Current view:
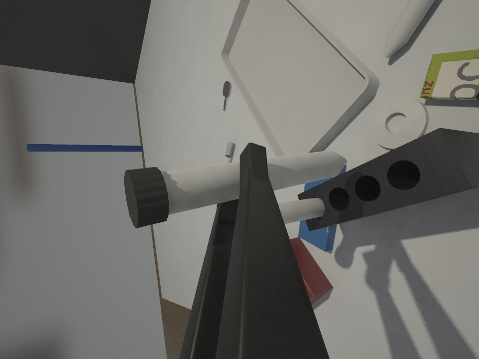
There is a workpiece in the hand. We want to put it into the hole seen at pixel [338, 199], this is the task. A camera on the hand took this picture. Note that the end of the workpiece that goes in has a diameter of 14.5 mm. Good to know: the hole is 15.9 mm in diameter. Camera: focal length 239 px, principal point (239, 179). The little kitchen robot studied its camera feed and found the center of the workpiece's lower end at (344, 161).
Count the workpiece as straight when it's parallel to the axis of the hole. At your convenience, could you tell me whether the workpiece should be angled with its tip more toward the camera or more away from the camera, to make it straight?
Toward
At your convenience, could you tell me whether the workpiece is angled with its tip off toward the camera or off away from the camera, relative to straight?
Away
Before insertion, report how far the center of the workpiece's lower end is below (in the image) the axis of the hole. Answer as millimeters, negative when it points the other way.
-22.8
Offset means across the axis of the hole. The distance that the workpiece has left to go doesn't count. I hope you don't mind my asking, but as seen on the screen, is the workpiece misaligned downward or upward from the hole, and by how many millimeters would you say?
Upward, 22.8 mm
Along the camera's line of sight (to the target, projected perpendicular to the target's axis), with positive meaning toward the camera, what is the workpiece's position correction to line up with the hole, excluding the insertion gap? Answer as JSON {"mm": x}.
{"mm": -19.9}
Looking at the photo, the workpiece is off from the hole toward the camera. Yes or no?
Yes
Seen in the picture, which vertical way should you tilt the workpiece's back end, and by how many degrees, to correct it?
Up, 5°
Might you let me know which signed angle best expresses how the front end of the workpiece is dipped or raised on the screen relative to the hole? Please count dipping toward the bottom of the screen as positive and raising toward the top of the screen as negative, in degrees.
-5°
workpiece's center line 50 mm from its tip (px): (280, 172)
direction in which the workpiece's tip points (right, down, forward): [0.82, -0.15, 0.55]
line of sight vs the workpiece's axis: 32 degrees
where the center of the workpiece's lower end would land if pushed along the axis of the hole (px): (362, 160)
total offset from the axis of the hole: 30.2 mm
